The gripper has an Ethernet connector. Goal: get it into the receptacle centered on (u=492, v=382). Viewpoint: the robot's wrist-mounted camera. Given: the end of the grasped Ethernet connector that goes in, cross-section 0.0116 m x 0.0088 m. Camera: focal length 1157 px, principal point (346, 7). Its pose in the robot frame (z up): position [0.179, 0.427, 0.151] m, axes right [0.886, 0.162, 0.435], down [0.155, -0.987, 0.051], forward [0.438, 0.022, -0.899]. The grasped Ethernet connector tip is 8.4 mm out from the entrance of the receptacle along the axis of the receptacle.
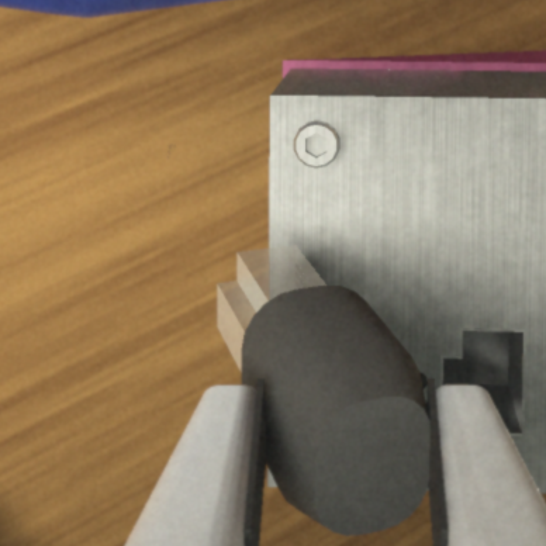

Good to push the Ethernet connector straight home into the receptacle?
No. Swing the Ethernet connector's rear end 21.5° left and 9.0° closer to the camera, pivoting on its tip. Move the Ethernet connector 25.7 mm right and 12.4 mm farther from the camera. Then guide it straight in.

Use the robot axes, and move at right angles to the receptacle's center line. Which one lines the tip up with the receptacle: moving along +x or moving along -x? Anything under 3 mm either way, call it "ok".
+x

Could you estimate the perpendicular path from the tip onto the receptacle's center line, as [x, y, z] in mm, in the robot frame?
[24.5, -8.1, 11.9]

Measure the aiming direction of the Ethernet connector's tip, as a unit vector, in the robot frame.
[0.08, 0.16, -0.98]

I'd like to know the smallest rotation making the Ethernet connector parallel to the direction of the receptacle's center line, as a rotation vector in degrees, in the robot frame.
[-4, -23, -4]

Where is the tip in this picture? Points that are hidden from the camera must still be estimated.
(265, 297)

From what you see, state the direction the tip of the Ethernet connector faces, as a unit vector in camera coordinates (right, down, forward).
[-0.34, -0.20, 0.92]

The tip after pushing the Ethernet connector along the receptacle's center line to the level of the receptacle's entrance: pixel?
(273, 275)

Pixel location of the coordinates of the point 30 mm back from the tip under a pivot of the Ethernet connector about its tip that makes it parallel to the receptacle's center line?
(229, 405)

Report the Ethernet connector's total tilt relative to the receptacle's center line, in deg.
23.2°
